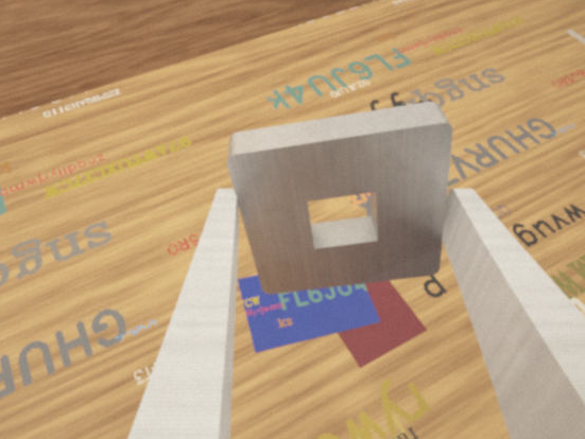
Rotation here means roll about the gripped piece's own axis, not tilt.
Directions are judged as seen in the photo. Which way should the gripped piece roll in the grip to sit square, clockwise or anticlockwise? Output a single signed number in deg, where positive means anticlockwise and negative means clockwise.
-10
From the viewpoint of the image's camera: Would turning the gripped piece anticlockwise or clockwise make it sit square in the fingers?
clockwise
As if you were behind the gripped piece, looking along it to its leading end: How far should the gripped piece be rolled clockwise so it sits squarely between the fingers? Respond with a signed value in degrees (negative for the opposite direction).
10
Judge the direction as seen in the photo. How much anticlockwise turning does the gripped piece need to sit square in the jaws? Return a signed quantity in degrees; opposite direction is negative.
-10
